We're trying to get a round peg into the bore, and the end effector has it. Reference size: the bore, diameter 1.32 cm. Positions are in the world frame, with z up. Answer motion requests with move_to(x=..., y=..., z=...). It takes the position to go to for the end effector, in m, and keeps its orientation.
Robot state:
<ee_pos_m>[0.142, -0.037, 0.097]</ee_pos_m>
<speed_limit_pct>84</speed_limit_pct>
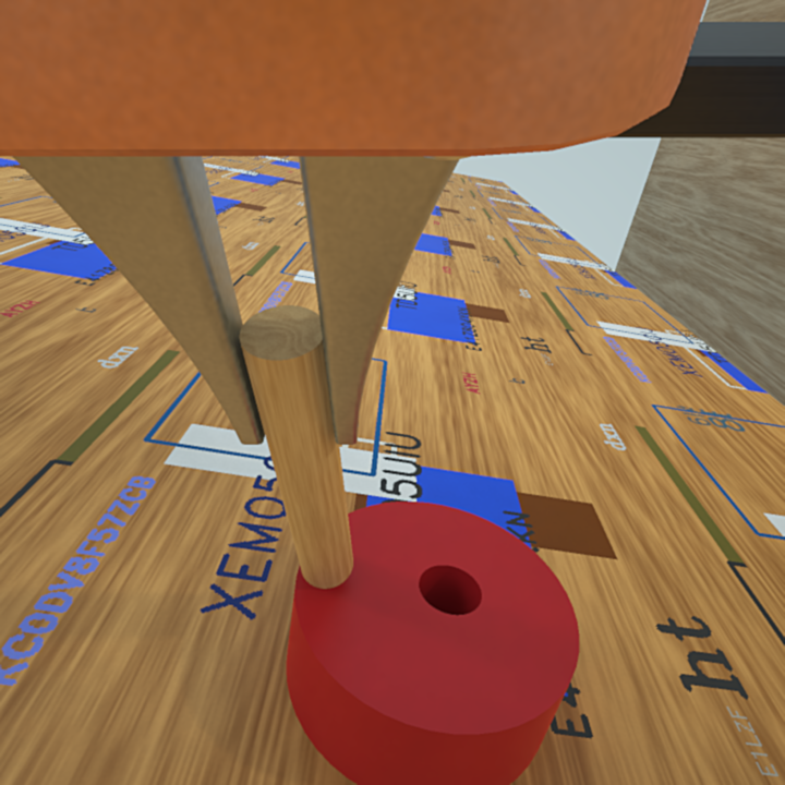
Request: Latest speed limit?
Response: 84%

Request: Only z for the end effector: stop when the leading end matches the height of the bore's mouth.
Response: move_to(x=0.142, y=-0.037, z=0.095)

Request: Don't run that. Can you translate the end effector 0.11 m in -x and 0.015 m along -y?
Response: move_to(x=0.032, y=-0.052, z=0.097)
